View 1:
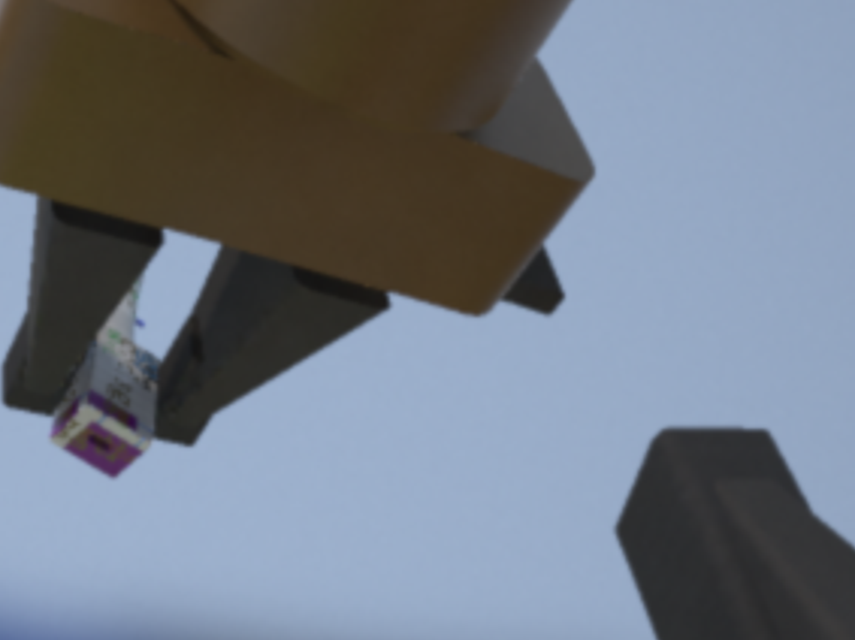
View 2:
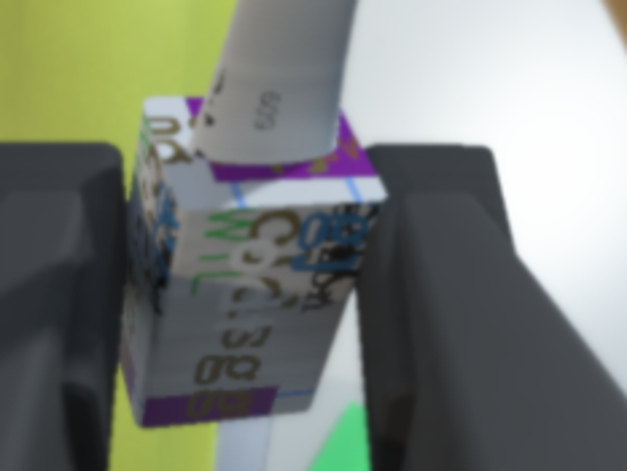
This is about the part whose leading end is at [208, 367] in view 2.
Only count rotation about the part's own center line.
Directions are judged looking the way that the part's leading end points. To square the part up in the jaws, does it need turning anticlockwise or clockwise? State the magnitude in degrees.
Clockwise, 15°
